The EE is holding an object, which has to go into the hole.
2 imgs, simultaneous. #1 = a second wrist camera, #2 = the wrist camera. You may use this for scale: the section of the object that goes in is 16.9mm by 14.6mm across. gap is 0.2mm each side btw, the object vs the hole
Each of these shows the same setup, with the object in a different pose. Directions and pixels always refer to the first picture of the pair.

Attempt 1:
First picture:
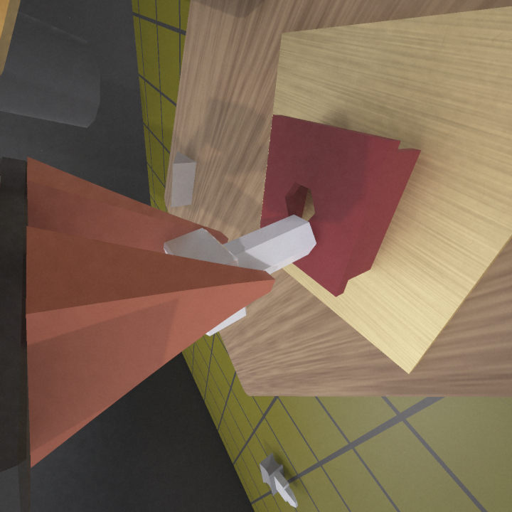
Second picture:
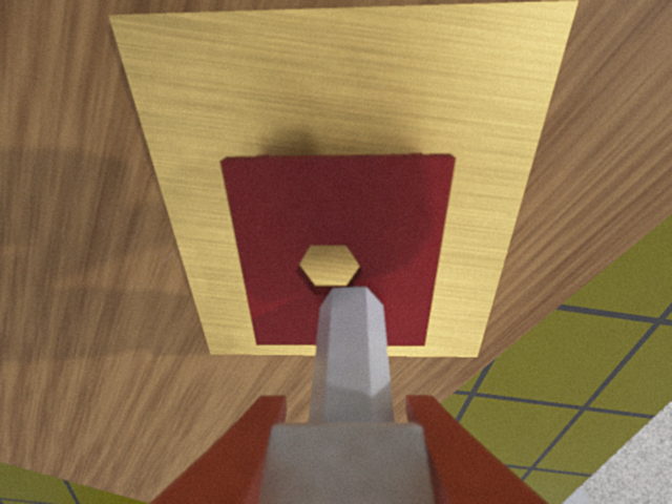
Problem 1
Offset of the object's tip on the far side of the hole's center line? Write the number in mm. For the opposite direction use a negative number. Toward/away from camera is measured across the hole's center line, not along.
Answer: 0.9

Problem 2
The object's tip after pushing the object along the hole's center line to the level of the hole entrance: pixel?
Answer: (304, 233)

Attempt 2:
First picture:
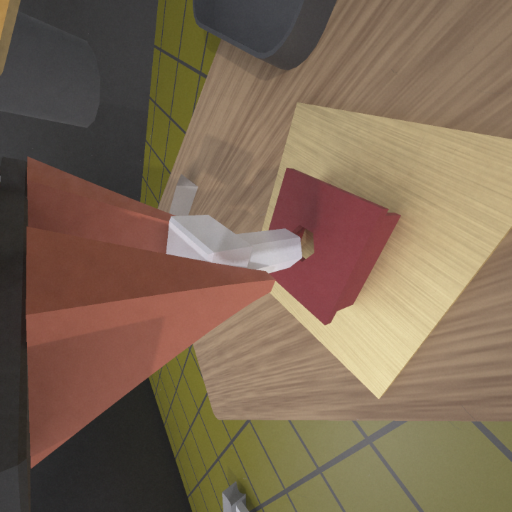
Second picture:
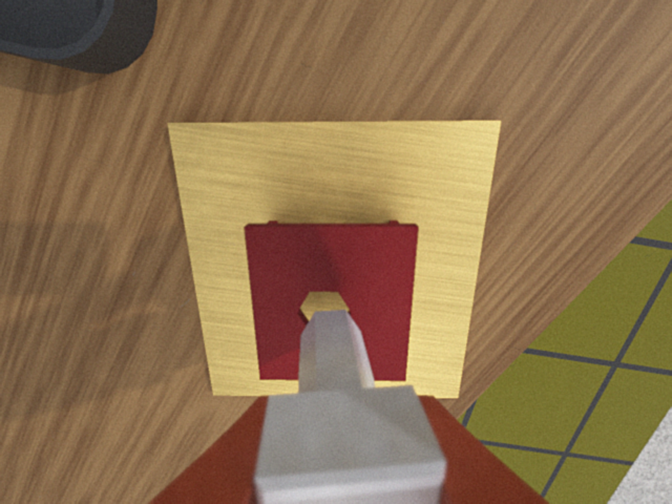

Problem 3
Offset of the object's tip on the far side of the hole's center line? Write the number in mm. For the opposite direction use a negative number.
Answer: -2.2

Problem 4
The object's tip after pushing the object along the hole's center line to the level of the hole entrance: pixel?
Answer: (304, 245)

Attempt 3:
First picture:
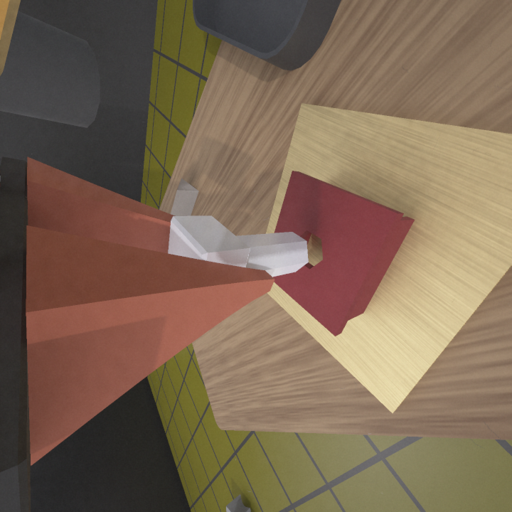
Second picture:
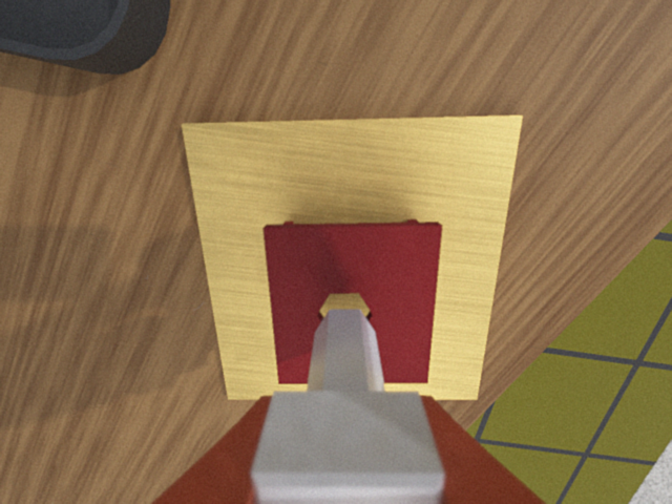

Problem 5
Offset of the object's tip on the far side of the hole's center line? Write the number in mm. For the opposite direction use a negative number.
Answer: 0.0

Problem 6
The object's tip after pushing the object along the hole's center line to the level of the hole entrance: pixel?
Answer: (308, 249)

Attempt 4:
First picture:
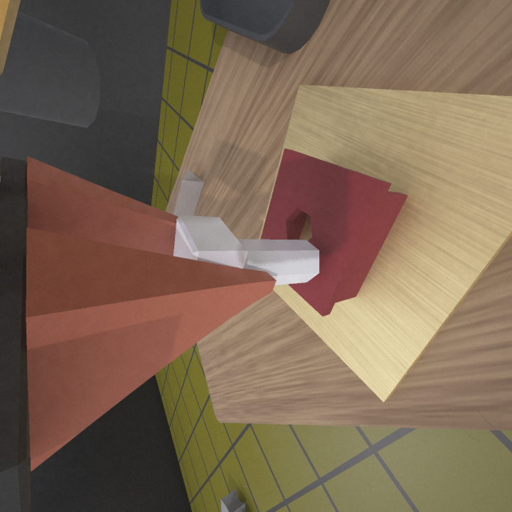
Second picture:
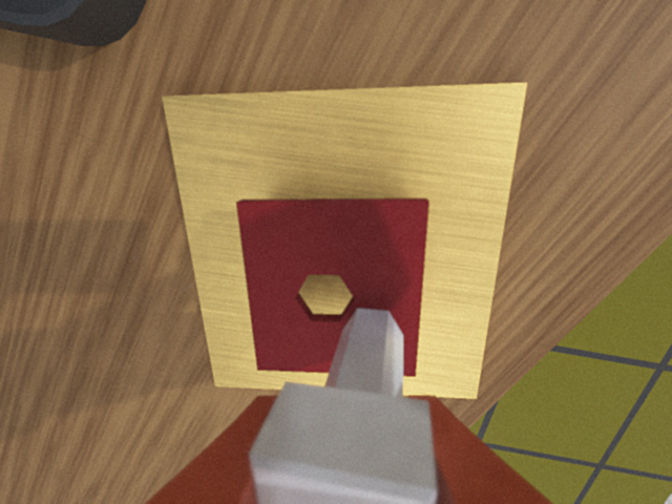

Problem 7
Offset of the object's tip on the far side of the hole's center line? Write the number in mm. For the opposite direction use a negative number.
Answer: -7.8

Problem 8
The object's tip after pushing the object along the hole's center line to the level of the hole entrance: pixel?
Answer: (314, 260)

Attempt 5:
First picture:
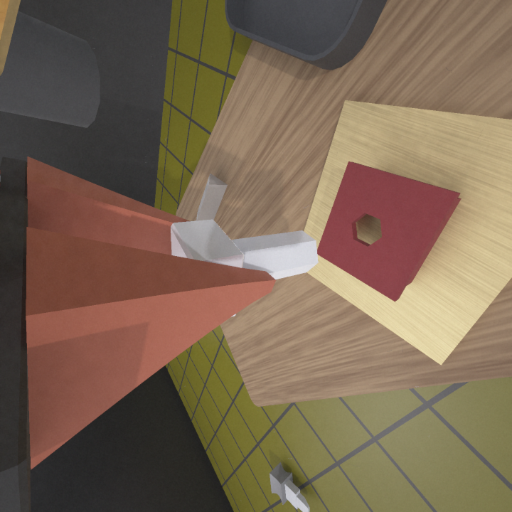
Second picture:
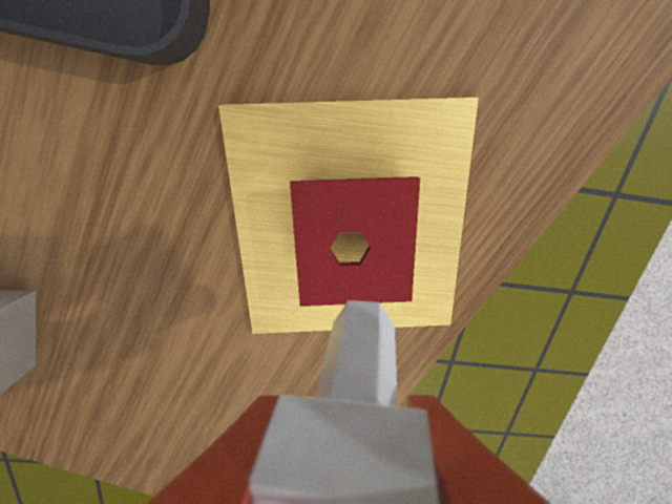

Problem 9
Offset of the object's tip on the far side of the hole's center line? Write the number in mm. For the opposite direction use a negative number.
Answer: 2.6

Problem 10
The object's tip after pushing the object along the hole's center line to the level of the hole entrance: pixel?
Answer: (362, 237)

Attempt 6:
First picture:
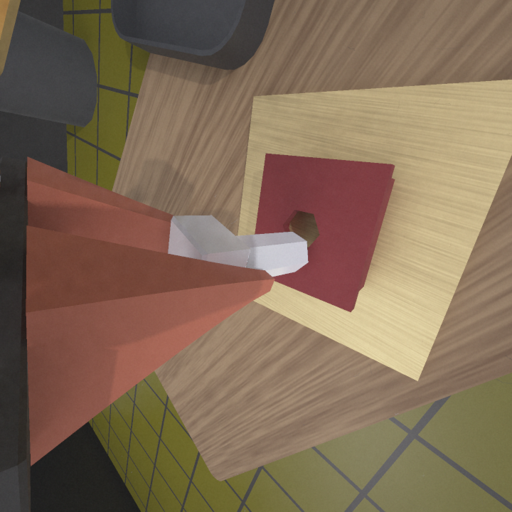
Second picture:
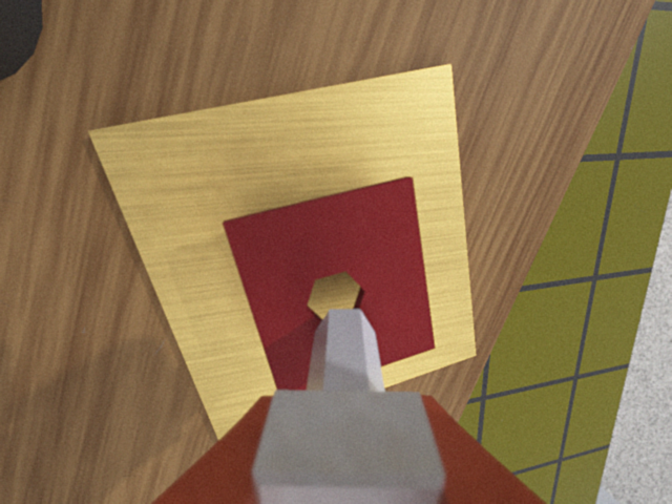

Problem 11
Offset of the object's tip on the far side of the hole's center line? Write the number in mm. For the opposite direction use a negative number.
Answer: 4.4

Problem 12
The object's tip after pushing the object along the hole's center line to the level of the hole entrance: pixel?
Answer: (296, 251)
